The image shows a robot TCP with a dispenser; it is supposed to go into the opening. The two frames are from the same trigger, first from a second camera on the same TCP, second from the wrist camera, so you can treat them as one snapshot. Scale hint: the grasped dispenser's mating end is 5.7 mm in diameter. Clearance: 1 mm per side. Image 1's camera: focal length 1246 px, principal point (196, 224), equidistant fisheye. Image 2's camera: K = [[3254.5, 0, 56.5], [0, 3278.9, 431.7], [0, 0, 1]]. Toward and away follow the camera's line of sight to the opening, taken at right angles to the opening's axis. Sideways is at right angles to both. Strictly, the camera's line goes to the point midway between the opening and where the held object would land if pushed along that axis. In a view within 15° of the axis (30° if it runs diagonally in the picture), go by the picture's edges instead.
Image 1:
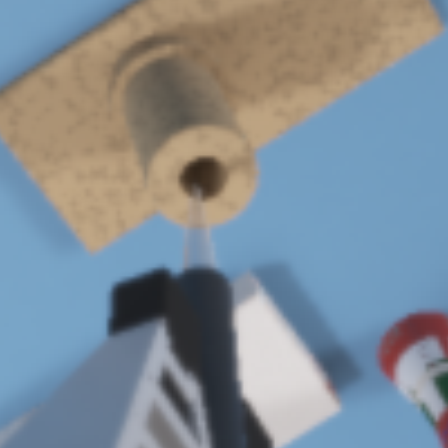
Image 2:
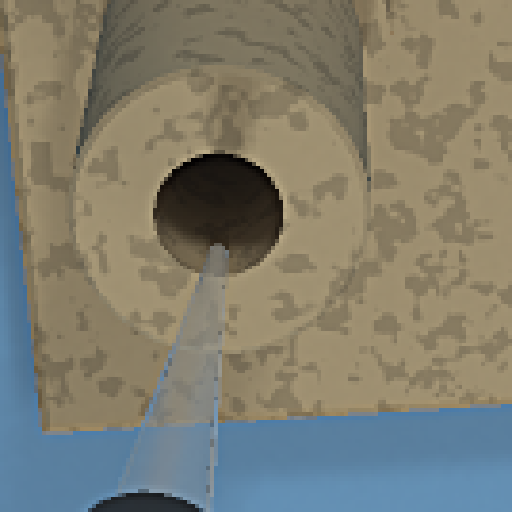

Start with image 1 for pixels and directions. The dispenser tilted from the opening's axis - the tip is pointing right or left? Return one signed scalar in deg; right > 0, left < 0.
8
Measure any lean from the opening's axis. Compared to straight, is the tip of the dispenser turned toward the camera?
No
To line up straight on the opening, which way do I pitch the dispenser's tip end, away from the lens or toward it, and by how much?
Toward the lens, 4°
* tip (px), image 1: (196, 188)
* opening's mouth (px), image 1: (203, 178)
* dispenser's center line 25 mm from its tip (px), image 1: (199, 264)
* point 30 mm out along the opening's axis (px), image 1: (242, 270)
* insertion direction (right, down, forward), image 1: [-0.17, -0.45, 0.88]
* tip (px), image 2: (218, 252)
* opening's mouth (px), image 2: (218, 215)
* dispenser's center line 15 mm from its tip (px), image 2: (190, 380)
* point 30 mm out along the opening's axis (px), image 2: (204, 414)
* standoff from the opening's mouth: 1.7 mm
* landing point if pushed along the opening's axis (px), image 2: (219, 242)
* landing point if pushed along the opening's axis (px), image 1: (194, 184)
